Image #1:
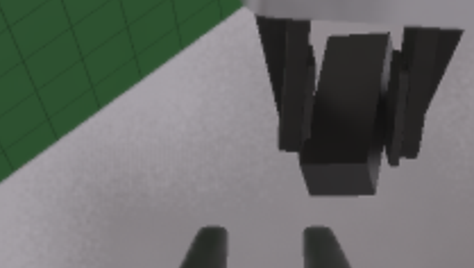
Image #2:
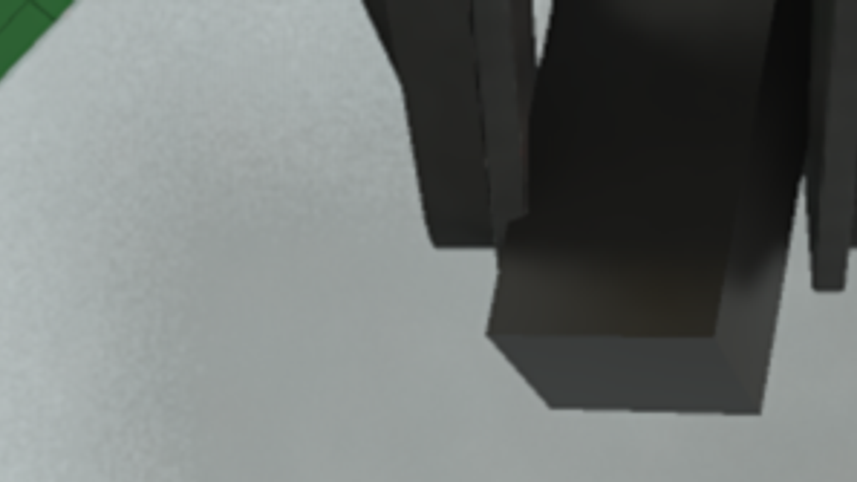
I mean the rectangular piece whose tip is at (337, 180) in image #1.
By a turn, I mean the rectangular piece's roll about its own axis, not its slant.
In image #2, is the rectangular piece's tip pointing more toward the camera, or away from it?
toward
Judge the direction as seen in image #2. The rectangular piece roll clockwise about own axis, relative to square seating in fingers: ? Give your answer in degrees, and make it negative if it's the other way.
-18
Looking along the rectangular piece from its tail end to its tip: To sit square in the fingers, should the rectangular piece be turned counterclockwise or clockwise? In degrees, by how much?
18° counterclockwise
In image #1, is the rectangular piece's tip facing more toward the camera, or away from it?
toward
